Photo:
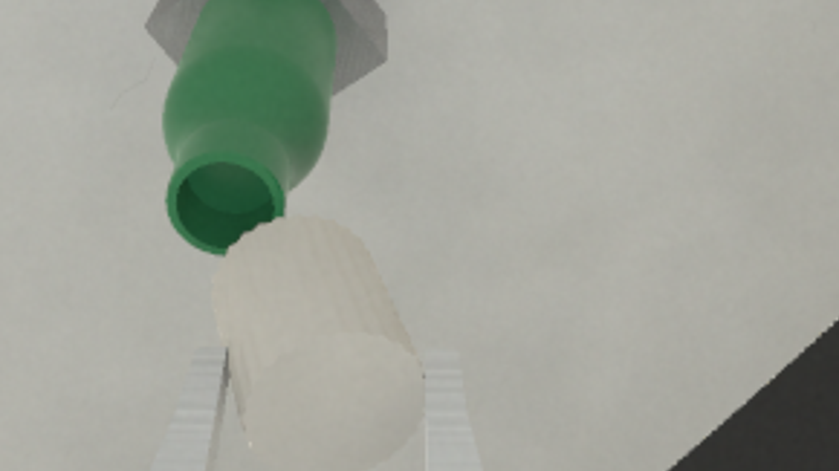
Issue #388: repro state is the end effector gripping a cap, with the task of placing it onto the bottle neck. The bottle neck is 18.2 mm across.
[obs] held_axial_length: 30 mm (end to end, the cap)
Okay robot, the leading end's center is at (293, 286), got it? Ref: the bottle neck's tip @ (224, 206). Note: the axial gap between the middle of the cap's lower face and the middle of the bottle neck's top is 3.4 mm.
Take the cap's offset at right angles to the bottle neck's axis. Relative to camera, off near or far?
Far
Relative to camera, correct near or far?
Near
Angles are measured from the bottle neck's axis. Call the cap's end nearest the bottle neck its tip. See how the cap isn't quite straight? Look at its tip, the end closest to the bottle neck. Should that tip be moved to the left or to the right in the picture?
Right
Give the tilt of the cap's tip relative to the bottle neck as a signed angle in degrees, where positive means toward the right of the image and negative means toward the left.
-14.5°
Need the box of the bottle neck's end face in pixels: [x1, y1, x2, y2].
[165, 152, 285, 257]
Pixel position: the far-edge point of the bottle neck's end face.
(217, 256)
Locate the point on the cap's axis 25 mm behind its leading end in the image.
(329, 387)
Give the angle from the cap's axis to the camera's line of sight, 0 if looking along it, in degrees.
35.3°
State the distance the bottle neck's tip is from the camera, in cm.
17.3 cm
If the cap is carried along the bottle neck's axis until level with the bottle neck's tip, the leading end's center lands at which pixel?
(295, 275)
